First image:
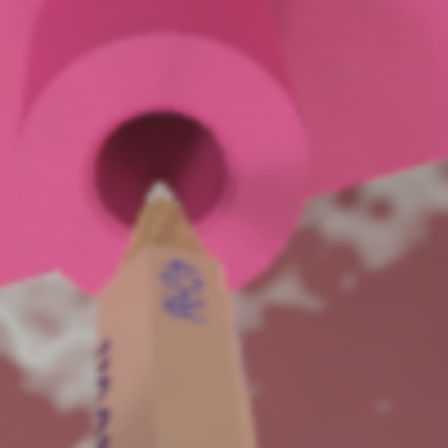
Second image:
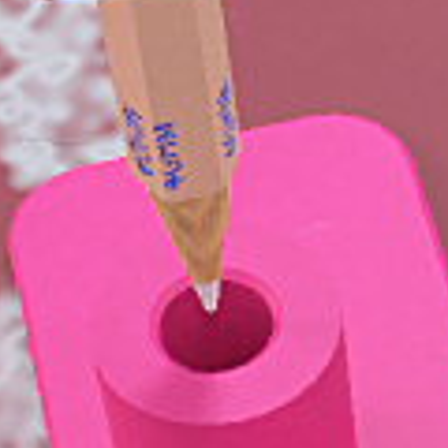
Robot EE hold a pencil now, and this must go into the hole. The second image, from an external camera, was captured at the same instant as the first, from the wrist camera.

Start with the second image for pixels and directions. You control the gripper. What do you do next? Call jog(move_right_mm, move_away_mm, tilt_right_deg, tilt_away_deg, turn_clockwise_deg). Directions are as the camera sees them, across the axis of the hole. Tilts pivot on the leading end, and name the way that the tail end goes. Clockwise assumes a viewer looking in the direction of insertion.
jog(0.2, -0.2, 0, 0, 0)
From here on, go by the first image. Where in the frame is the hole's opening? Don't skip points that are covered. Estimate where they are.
(160, 177)
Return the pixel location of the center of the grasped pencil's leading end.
(159, 189)
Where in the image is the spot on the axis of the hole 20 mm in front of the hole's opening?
(167, 278)
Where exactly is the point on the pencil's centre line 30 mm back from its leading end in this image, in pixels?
(171, 356)
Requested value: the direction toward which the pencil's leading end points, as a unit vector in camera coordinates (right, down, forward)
[0.06, -0.50, 0.87]
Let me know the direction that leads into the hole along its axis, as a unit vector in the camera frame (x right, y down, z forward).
[0.06, -0.50, 0.87]
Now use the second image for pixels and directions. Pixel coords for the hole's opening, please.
(215, 320)
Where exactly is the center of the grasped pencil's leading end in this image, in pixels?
(210, 306)
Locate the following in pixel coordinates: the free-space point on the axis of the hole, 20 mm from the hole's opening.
(193, 191)
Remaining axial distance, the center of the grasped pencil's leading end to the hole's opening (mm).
2 mm
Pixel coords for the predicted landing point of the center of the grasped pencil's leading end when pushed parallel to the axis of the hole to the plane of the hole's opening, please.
(213, 319)
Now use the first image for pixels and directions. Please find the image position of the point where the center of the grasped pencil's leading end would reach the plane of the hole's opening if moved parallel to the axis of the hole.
(159, 180)
